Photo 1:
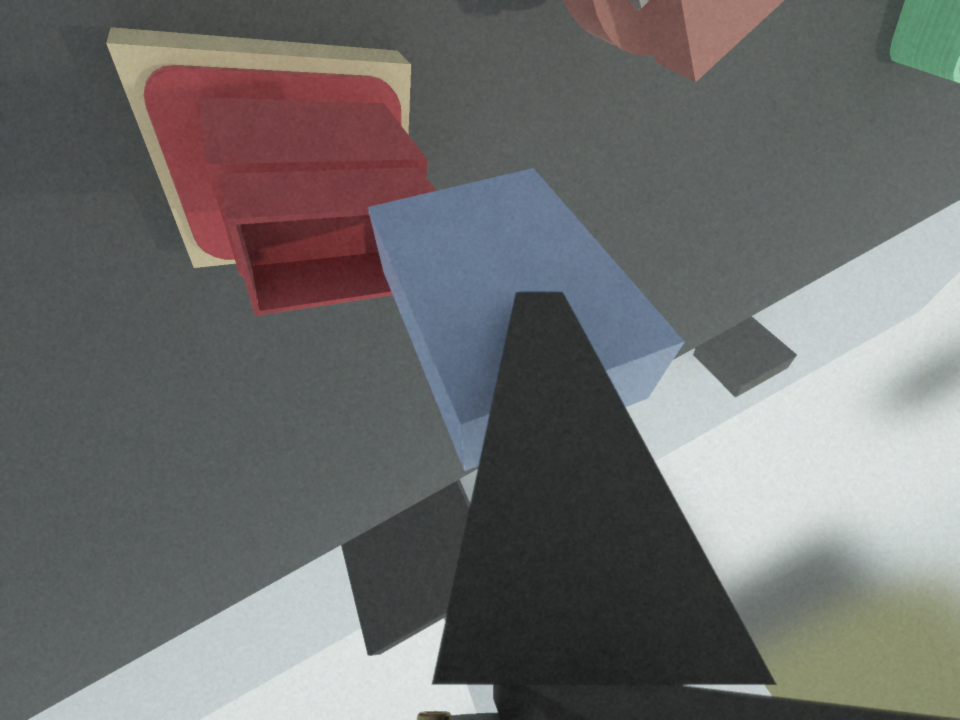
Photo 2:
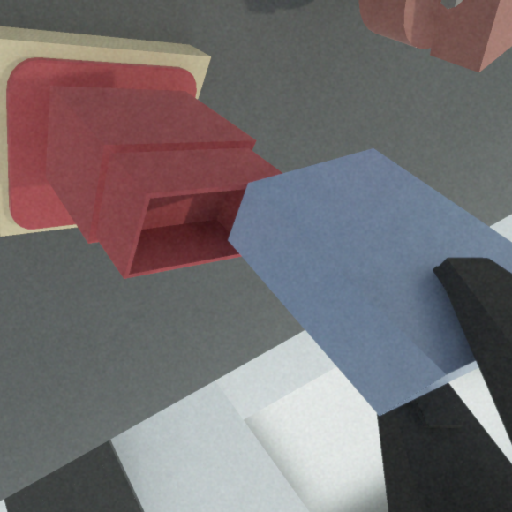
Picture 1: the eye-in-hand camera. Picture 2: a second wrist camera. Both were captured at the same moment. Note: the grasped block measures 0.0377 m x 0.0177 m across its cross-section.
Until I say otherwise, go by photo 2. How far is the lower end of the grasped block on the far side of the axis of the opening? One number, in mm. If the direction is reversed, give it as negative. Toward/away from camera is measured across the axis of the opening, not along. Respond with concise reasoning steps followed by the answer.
Photo 2: leading end at (298, 195), opening at (208, 229)
Photo 1: leading end at (456, 221), opening at (350, 260)
Let g be the gap along the axis, d the offset away from photo 2's camera, and s the offset downward in photo 2
s ≈ -19.9 mm
In photo 2 it looks 9.9 mm out along the axis: 0.81 g + 0.58 d + 0.07 s = 9.9
In photo 1 it looks 25.5 mm across the axis (right is positive): 0.69 d - 0.72 s = 25.5
Solving: g = 2.3 mm, d = 16.2 mm
=> 16.2
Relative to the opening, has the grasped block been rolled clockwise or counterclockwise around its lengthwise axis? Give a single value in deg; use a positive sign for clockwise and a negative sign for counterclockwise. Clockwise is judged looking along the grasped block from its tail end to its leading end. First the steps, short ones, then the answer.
Across its leading end, its midline runs from (285, 222) to (313, 164)
Matched to the opening, that would run from (280, 223) to (319, 163)
So it's rolled about 12° counterclockwise
=> -12
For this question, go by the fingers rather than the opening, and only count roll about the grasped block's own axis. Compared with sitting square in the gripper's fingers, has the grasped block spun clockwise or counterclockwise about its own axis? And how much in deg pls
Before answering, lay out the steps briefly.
Across its leading end, its midline runs from (285, 222) to (313, 164)
Square in the fingers, that would run from (285, 222) to (313, 164)
So it's rolled about 0°
=> 0 deg
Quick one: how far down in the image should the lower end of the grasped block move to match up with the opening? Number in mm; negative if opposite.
19.9
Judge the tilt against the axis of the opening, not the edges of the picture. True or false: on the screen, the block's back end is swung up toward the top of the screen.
False
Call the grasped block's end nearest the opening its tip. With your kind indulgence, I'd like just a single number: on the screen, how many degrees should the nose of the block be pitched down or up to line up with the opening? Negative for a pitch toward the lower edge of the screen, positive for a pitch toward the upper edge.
-4°
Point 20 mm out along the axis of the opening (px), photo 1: (374, 317)
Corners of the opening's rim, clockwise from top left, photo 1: (235, 224), (440, 209), (432, 285), (259, 310)
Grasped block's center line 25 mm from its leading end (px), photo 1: (500, 294)
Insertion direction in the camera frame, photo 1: [-0.41, -0.71, 0.57]
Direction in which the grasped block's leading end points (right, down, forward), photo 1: [-0.38, -0.76, 0.53]
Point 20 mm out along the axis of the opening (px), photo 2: (258, 280)
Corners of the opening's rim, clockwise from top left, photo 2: (150, 198), (287, 185), (249, 251), (129, 274)
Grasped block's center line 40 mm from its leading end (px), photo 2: (425, 309)
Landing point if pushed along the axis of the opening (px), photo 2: (291, 190)
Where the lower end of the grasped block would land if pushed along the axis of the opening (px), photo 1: (452, 215)
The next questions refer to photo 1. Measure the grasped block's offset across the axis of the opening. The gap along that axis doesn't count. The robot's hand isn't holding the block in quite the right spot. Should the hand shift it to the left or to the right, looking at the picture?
It should shift it to the left.
